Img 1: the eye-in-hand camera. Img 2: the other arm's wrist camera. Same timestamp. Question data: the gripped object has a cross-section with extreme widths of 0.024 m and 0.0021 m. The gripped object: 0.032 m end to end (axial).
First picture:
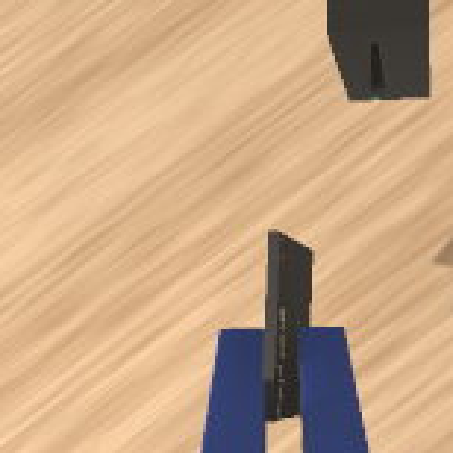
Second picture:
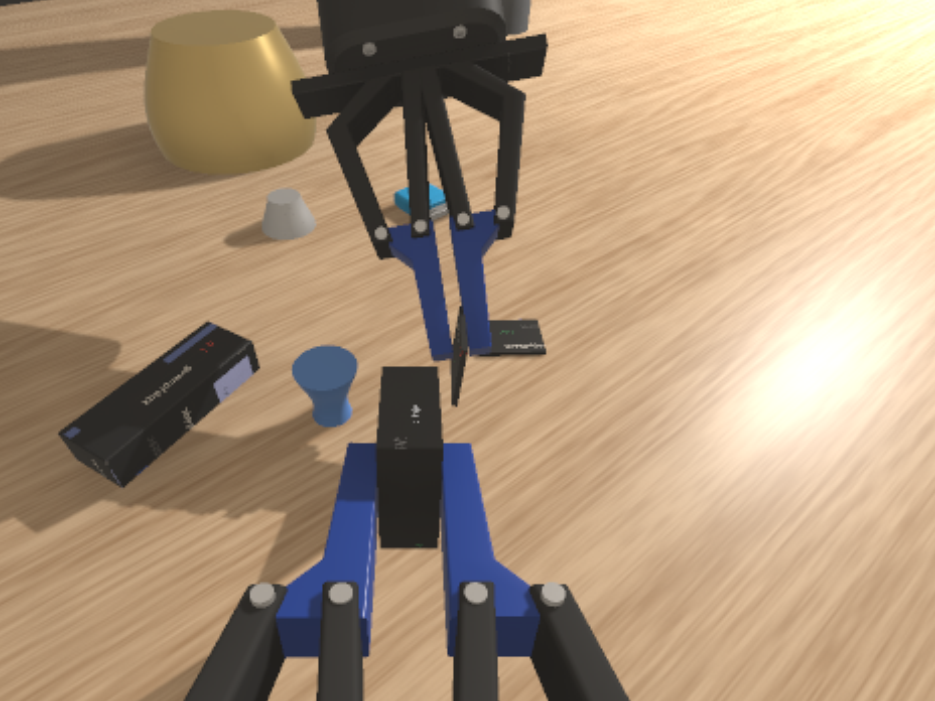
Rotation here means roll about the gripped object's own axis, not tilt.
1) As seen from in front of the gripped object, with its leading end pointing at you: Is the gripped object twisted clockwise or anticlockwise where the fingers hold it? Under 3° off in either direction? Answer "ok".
clockwise
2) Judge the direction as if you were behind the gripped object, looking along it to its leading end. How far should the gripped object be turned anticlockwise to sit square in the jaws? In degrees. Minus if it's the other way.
-16
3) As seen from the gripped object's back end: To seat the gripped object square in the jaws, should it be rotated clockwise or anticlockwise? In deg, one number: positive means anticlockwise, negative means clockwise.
-16
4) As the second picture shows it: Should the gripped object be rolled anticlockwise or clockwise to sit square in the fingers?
anticlockwise
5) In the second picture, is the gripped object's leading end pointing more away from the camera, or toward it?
toward
